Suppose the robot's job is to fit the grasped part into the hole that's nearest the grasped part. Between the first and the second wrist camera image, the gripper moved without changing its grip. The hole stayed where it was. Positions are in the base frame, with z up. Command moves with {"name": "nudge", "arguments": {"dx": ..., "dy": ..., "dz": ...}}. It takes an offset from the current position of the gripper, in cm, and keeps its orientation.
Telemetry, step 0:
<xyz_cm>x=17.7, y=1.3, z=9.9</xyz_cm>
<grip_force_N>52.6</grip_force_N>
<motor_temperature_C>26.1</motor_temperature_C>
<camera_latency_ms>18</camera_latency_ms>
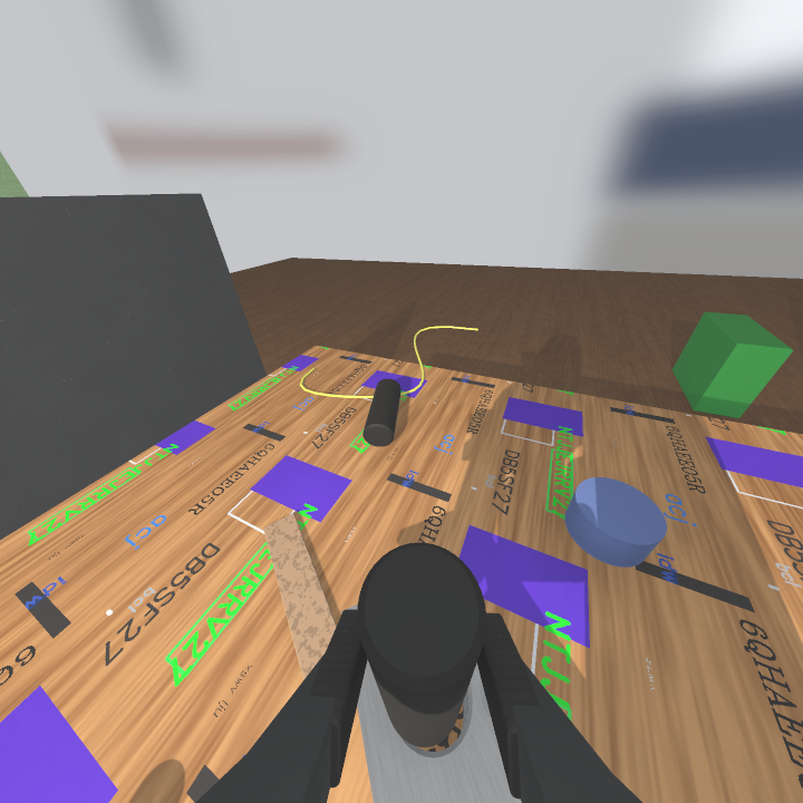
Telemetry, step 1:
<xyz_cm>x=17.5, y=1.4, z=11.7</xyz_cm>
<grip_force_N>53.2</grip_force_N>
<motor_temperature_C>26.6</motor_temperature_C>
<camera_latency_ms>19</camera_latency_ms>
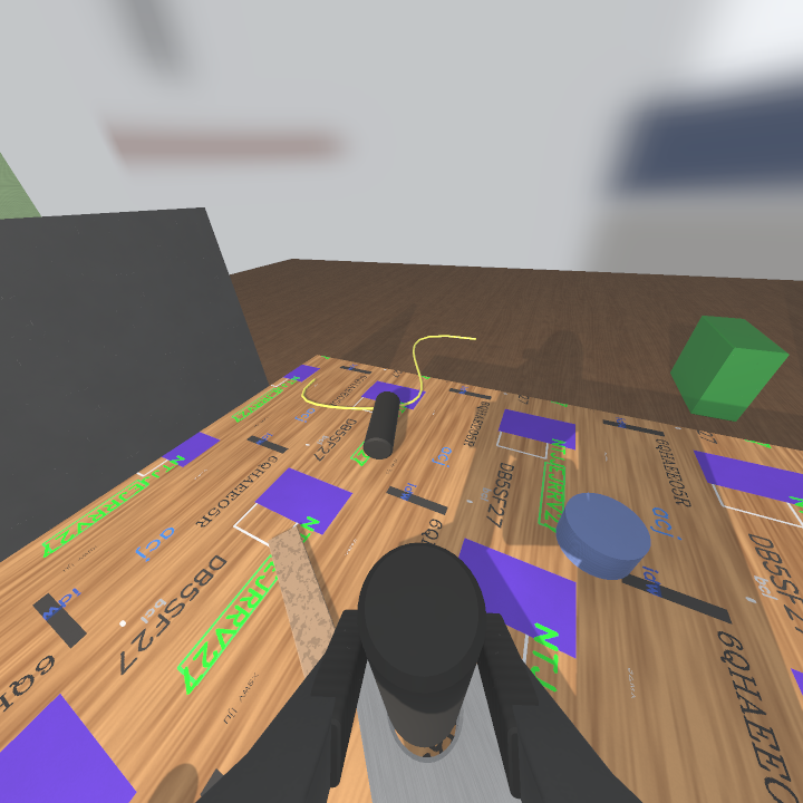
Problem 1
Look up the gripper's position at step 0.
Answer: x=17.7, y=1.3, z=9.9
